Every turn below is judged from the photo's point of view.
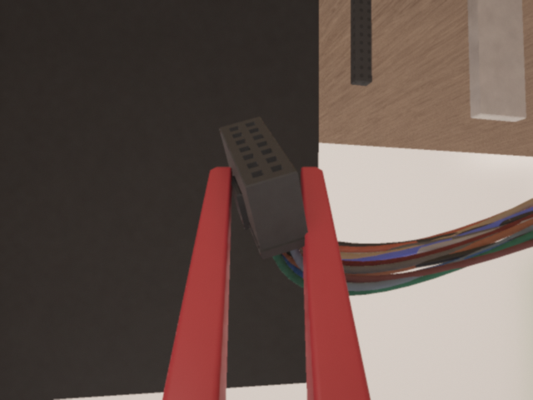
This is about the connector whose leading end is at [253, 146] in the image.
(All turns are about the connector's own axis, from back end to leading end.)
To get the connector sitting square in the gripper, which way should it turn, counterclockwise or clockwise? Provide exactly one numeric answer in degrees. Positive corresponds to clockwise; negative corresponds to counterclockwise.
+14
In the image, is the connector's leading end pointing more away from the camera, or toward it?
toward
